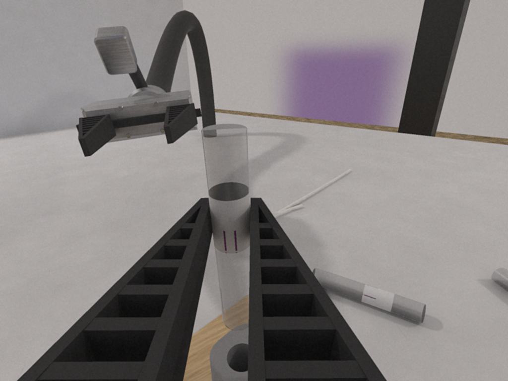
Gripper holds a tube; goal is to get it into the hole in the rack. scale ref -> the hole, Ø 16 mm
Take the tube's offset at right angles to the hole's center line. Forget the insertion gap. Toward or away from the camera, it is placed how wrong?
Too much toward the camera
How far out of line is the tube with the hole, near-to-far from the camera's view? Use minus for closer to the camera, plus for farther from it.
-2.1 mm
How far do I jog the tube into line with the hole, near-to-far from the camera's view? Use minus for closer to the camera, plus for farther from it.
+2.1 mm
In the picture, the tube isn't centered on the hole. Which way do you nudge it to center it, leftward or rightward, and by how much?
Rightward, 1.0 mm
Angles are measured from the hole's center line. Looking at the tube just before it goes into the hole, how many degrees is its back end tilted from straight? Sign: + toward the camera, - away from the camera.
+3°
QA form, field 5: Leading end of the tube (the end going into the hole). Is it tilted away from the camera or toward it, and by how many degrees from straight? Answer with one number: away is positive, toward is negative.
3°
